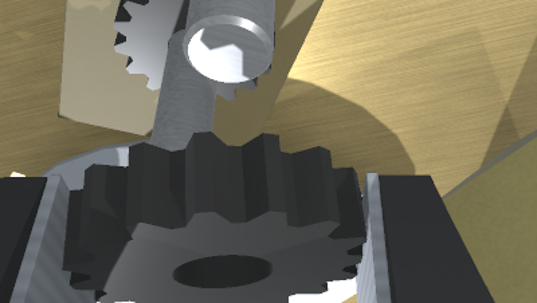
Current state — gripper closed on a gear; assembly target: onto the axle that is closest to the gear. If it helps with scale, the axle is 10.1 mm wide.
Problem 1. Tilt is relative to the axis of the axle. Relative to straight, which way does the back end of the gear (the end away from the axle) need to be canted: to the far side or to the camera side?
Camera side
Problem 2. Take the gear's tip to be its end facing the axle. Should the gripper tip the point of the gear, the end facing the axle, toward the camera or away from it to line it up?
Away from it
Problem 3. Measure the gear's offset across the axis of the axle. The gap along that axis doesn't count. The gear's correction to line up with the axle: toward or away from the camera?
Toward
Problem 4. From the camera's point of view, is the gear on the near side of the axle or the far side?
The far side.
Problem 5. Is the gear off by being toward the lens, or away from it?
Away from the lens, 9.6 mm.
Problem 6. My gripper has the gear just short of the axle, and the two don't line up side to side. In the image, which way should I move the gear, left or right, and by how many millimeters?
Left, 0.8 mm
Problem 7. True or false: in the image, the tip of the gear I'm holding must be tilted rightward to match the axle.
True
